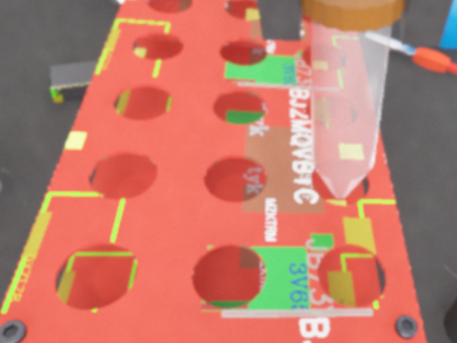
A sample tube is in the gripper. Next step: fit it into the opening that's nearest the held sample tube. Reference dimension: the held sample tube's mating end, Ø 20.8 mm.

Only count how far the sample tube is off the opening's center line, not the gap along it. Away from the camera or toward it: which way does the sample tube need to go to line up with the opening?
away

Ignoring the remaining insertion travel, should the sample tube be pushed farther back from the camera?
Yes.

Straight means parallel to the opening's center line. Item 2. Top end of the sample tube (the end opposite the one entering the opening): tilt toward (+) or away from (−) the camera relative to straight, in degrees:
2°

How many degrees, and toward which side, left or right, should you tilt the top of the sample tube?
7 degrees, right
